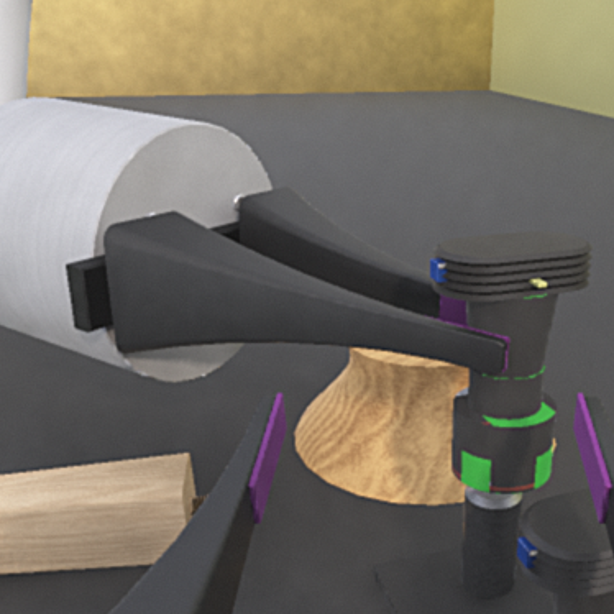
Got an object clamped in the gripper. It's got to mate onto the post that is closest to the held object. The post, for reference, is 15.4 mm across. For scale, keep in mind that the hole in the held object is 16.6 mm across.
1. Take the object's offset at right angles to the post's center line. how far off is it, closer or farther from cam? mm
closer, 2.3 mm
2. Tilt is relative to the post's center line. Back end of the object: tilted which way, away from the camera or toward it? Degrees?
Away from the camera, 2°
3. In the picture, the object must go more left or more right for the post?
More left
